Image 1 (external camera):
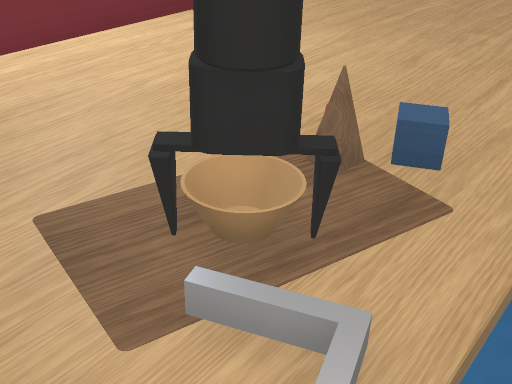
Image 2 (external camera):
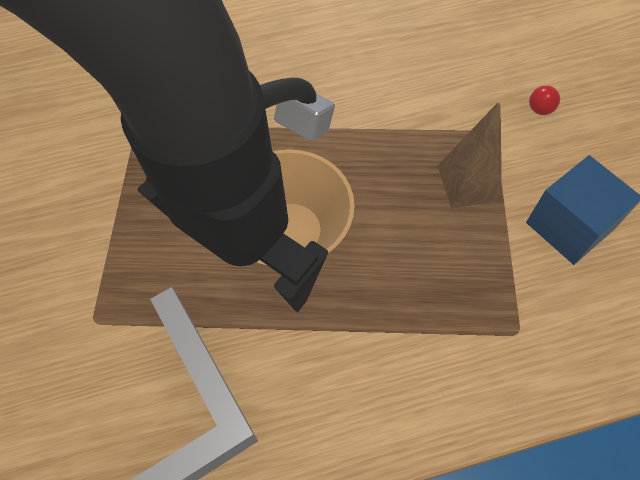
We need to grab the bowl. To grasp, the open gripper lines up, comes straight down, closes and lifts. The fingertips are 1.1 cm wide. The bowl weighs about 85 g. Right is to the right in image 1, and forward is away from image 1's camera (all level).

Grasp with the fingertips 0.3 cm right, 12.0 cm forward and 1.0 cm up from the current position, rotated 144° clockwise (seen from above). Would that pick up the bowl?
No
